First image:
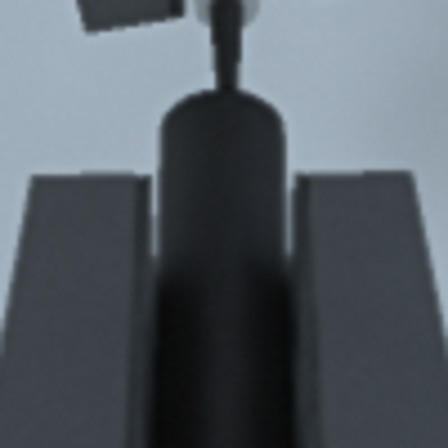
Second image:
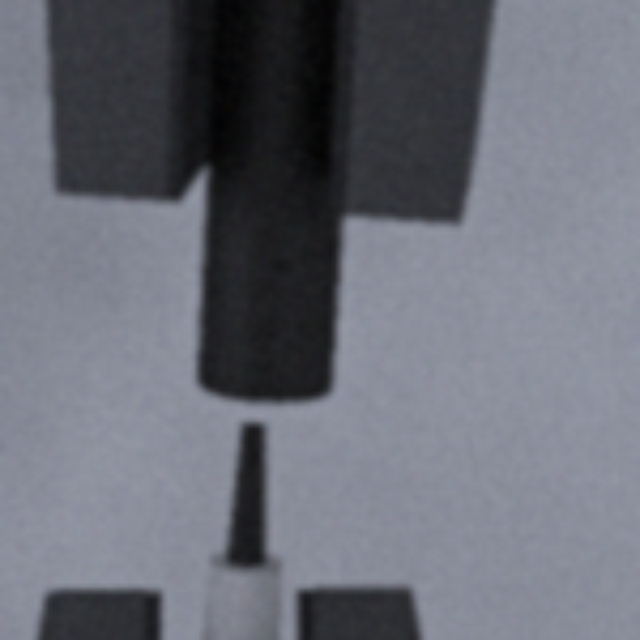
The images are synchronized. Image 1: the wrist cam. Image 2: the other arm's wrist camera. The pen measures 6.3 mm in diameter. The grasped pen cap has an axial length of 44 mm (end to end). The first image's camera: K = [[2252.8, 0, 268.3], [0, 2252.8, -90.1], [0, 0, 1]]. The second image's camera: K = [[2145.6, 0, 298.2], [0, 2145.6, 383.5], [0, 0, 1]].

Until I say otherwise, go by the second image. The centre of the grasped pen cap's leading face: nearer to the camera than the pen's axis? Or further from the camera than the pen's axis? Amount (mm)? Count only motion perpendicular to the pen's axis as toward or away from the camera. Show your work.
The second image: leading end at (264, 388), pen at (253, 425)
The first image: leading end at (222, 131), pen at (227, 93)
Let g be the gap along the axis, d the offset away from the second image's camera, and s the offset to the right in the second image
s ≈ 0.7 mm
In the second image it looks 2.8 mm out along the axis: 0.97 g + 0.25 d = 2.8
In the first image it looks 3.1 mm out along the axis: 0.69 g + 0.72 d + 0.09 s = 3.1
Solving: g = 2.4 mm, d = 1.9 mm
=> further, 1.9 mm

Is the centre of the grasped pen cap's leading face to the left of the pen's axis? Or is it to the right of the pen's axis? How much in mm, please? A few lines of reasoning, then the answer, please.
Leading end at (264, 388), pen at (253, 425)
Gap along the axis ≈ 2.4 mm
Pushed straight on, it lands at (262, 419)
Its miss has a component of 9.0 px to the right
Scale that way ≈ 13.24 px/mm
Offset = 9.0 / 13.24 = 0.7 mm
=> right, 0.7 mm

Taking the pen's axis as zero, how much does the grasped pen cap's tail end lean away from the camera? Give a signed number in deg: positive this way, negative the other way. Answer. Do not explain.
0
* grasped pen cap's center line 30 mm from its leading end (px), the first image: (223, 425)
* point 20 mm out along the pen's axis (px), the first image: (228, 276)
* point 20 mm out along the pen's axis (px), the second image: (268, 160)
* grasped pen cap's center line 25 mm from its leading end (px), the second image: (283, 55)
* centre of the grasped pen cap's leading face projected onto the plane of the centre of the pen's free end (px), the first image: (222, 111)

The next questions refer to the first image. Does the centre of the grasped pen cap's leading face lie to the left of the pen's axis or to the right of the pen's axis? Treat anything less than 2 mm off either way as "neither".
neither
